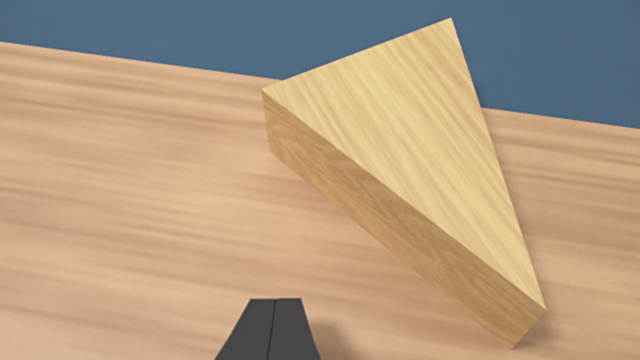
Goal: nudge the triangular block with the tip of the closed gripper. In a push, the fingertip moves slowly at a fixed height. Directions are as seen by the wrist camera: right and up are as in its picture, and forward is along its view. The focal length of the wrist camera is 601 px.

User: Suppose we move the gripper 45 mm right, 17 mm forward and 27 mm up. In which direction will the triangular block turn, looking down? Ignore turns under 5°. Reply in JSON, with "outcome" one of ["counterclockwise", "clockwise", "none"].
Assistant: {"outcome": "counterclockwise"}

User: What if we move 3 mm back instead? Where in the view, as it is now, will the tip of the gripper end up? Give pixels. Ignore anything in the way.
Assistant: [276, 320]

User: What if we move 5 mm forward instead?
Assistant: [278, 312]
